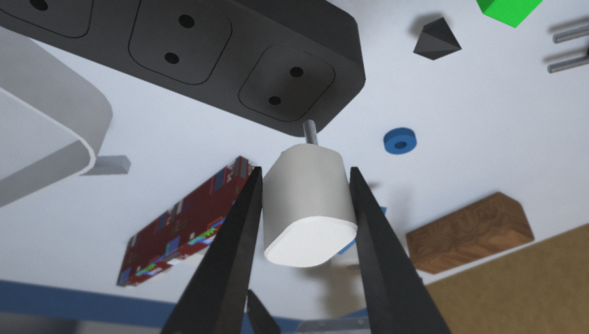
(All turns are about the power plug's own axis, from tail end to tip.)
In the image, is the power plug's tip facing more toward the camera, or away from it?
away

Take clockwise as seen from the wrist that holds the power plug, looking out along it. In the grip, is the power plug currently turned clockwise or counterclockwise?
clockwise

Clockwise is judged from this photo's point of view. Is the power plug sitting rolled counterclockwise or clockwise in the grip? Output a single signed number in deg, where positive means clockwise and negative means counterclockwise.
+30

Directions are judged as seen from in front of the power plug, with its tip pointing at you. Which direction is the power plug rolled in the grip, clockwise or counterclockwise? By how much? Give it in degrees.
counterclockwise, 30 deg
